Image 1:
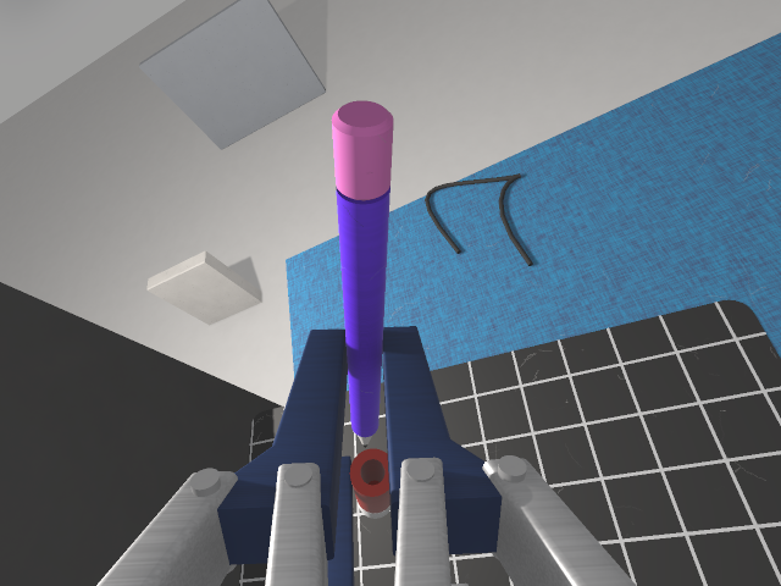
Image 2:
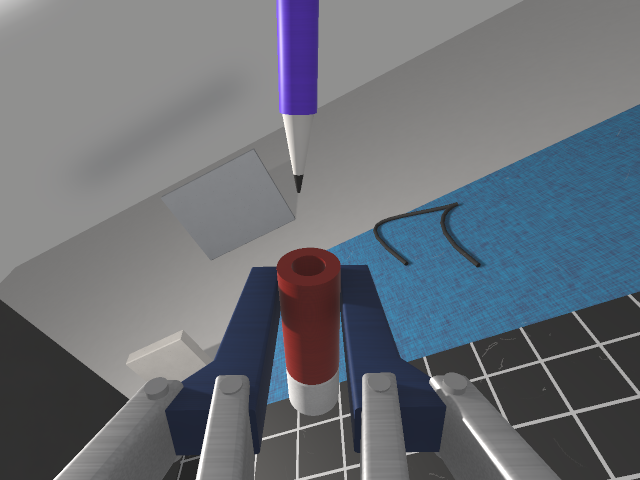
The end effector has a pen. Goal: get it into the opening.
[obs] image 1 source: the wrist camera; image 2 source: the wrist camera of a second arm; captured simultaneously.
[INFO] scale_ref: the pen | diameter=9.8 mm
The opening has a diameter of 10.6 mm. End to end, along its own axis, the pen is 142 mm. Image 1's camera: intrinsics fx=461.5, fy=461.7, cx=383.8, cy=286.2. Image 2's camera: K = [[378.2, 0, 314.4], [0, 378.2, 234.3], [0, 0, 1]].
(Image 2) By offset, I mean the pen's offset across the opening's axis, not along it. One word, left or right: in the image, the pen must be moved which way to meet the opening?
right

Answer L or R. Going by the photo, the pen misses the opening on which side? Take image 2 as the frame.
L

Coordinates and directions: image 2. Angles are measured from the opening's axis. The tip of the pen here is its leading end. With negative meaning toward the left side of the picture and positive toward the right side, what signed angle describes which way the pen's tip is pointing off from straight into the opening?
-2°

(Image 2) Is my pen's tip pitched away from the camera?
No.

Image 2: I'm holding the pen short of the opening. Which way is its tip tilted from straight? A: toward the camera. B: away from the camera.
A

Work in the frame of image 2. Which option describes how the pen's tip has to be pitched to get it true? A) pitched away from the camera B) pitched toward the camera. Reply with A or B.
A

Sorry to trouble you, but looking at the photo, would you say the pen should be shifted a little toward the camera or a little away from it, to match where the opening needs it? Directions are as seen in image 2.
toward

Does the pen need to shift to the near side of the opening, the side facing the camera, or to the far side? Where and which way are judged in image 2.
near

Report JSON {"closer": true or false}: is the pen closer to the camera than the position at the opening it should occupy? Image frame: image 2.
{"closer": false}
